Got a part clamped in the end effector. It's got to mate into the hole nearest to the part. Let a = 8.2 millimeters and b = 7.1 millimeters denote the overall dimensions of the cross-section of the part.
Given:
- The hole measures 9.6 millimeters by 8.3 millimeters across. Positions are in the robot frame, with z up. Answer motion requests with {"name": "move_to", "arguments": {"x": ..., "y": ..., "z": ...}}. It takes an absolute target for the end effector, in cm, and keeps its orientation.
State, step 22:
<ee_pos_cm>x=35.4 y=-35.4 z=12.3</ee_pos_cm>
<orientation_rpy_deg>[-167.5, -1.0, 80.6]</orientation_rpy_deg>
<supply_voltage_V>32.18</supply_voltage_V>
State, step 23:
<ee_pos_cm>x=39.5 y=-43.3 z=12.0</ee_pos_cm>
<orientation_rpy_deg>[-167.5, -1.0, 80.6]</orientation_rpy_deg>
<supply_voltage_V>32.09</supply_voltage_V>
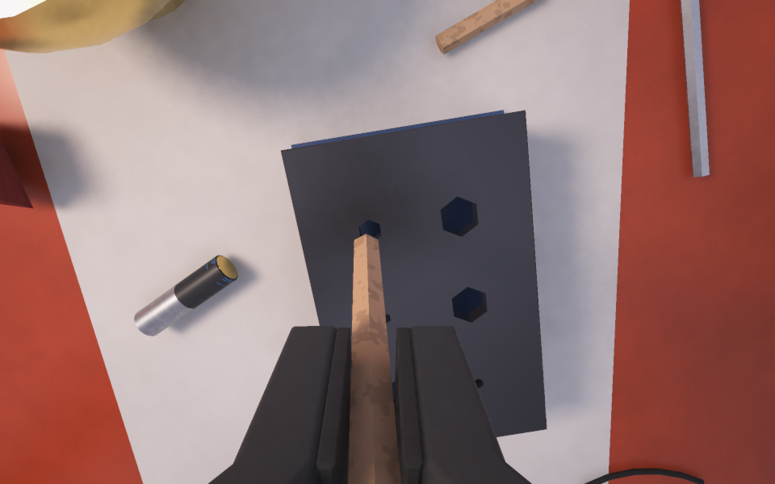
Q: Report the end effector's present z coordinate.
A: 12.0
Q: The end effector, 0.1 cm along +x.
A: {"name": "move_to", "arguments": {"x": 39.6, "y": -43.3, "z": 12.0}}
